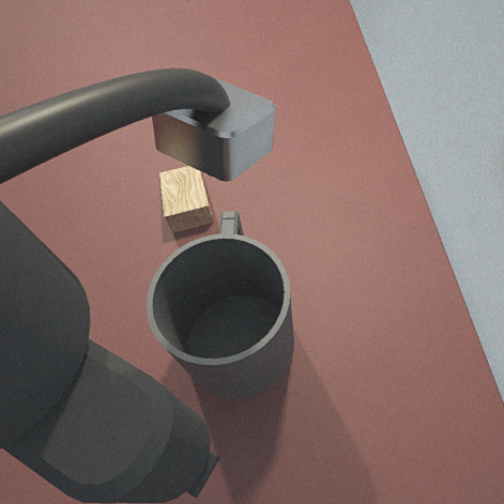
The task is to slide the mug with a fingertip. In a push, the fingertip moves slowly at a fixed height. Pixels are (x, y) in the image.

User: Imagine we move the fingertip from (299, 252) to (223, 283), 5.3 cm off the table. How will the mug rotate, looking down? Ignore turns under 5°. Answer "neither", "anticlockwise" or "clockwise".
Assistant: anticlockwise
